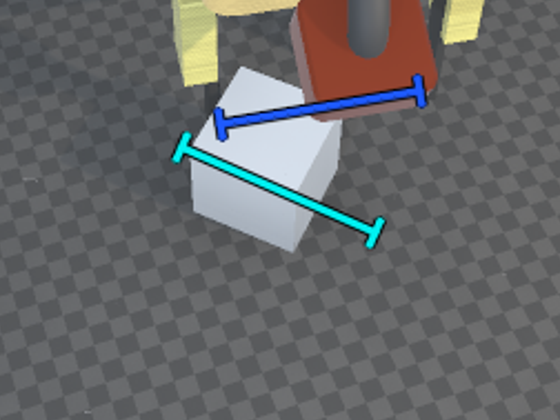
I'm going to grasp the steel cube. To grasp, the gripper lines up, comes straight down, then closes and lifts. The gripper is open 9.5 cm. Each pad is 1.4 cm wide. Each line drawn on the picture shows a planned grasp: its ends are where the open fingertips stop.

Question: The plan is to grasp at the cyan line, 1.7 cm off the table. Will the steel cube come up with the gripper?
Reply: Yes
